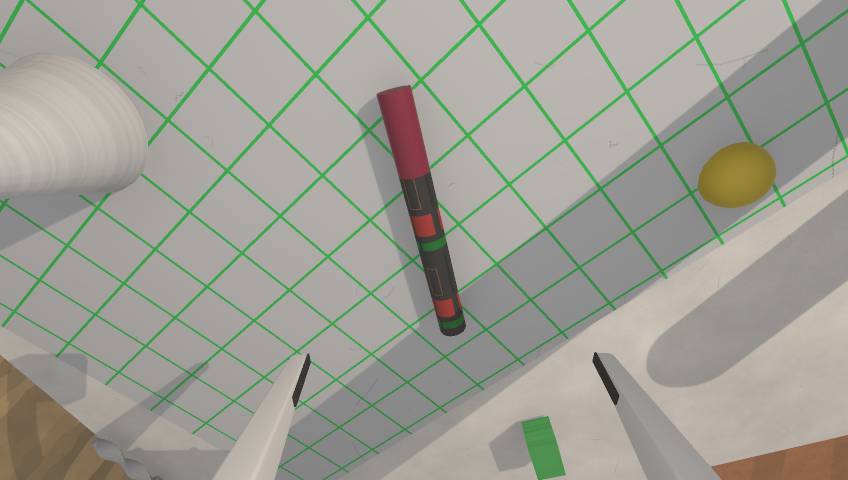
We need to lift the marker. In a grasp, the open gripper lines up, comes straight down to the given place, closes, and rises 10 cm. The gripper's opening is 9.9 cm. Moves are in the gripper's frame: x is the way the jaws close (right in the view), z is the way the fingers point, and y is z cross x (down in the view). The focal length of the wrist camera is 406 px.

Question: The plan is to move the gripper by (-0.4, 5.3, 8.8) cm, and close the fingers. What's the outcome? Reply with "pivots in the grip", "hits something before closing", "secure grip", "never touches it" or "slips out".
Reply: secure grip

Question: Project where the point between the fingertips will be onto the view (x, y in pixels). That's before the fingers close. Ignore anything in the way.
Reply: (432, 318)

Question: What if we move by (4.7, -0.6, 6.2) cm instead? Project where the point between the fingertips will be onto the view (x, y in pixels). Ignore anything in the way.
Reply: (542, 254)

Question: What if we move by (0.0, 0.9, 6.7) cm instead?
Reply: (442, 274)
